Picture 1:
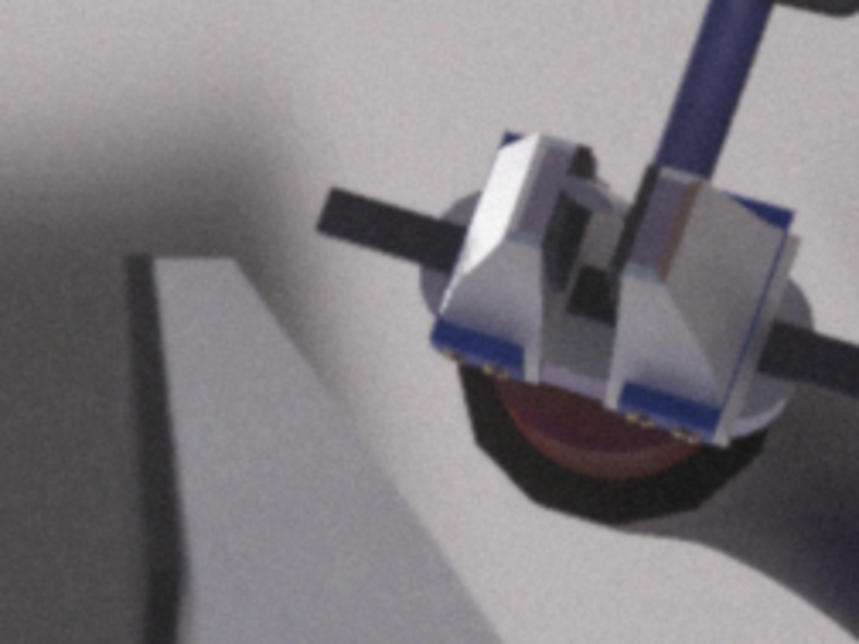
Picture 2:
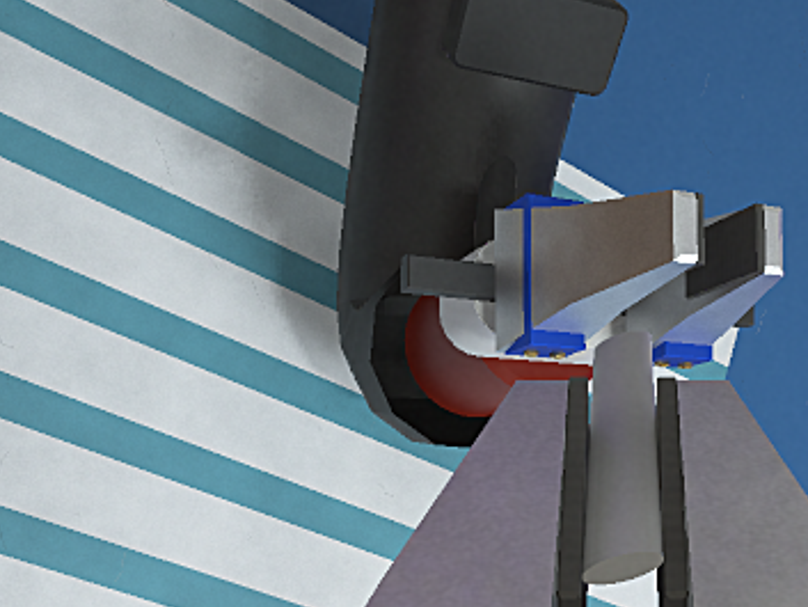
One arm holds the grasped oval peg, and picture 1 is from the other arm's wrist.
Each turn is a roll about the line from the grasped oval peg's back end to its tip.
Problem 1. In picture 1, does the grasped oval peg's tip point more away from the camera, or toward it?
toward
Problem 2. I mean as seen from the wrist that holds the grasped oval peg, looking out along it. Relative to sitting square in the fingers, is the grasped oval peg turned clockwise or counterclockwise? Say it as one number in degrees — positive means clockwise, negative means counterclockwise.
-19
